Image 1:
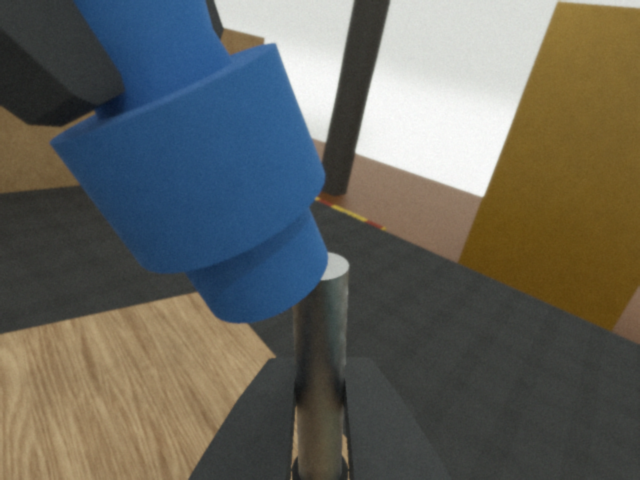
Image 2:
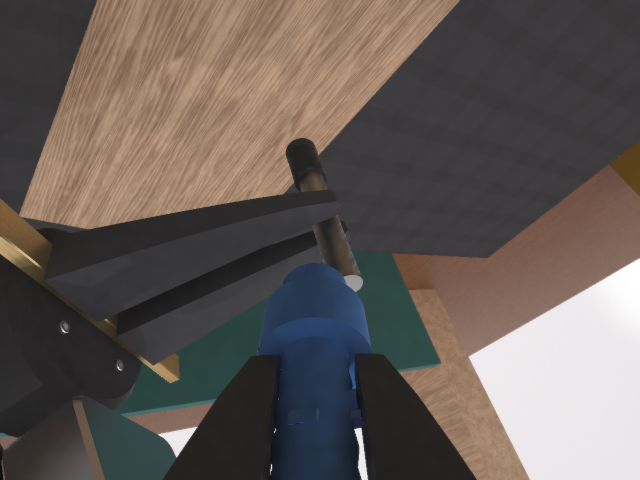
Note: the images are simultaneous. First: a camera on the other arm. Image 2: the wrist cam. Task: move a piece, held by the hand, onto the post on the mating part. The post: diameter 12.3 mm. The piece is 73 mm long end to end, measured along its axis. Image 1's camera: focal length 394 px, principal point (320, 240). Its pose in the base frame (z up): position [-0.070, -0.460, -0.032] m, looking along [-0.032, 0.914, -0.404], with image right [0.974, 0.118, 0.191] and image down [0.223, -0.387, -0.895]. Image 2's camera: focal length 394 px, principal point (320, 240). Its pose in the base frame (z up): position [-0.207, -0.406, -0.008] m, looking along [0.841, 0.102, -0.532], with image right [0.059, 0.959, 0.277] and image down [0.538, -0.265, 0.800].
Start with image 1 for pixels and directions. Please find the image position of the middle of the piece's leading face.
(268, 276)
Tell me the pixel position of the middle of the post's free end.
(320, 265)
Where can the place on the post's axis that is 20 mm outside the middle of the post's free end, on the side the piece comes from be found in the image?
(320, 173)
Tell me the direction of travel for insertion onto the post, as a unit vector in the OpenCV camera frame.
[0.00, 0.90, 0.43]
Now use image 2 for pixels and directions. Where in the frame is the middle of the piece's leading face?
(314, 290)
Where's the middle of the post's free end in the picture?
(347, 285)
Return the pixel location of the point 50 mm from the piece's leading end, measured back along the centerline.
(315, 411)
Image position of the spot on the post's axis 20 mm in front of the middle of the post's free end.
(363, 330)
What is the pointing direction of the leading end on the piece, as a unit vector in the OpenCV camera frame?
[-0.01, -0.47, 0.88]
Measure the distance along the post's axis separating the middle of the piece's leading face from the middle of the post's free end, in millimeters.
4.2 mm
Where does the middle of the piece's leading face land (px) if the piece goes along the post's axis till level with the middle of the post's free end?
(312, 281)
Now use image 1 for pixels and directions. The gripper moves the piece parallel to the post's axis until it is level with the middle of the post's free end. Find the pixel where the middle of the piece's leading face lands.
(269, 295)
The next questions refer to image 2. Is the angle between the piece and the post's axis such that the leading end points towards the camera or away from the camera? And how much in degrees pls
Away, 20°
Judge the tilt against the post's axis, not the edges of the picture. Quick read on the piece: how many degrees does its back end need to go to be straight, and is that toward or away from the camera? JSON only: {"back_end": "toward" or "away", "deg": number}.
{"back_end": "away", "deg": 20}
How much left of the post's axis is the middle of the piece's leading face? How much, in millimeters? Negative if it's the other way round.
12.0
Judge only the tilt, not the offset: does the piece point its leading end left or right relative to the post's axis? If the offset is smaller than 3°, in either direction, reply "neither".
Right
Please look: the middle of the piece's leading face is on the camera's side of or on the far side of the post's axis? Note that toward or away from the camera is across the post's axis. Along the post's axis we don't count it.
Camera's side
